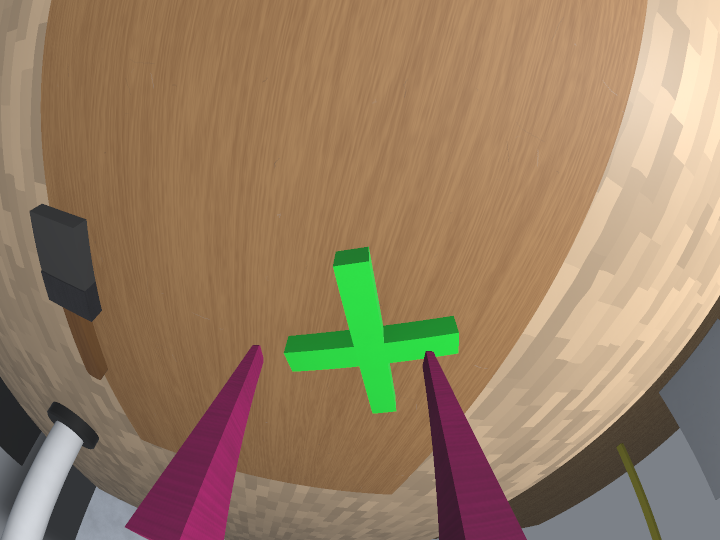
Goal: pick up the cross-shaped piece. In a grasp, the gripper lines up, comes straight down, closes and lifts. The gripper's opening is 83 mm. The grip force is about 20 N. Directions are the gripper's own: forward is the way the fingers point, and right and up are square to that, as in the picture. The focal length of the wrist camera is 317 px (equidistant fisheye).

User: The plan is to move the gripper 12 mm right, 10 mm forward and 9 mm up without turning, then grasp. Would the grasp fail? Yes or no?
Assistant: Yes
